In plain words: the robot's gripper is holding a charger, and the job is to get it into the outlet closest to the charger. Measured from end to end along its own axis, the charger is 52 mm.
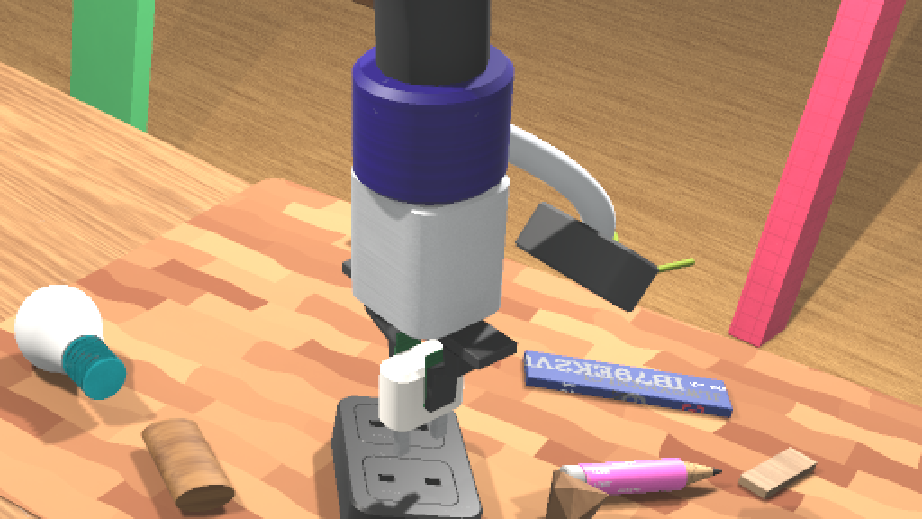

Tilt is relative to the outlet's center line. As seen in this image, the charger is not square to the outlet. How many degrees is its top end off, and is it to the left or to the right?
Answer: 8 degrees, to the left
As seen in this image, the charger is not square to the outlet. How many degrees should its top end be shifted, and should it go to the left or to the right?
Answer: 8 degrees, to the right
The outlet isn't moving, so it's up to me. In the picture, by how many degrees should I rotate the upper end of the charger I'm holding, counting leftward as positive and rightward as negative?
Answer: -8°
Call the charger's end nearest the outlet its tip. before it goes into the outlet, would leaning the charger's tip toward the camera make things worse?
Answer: no
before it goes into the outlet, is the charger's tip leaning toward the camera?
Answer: no
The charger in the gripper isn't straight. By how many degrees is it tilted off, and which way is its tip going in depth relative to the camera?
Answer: 6°, tip away from the camera
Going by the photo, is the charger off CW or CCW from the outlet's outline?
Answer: It's off 32° CCW.
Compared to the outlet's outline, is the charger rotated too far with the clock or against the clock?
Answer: against
